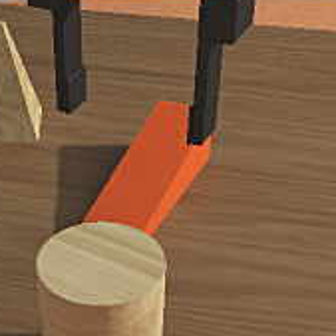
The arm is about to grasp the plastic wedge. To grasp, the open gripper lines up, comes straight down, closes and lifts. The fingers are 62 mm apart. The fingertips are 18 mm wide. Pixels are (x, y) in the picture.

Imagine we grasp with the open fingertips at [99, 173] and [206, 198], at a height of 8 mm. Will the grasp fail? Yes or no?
No
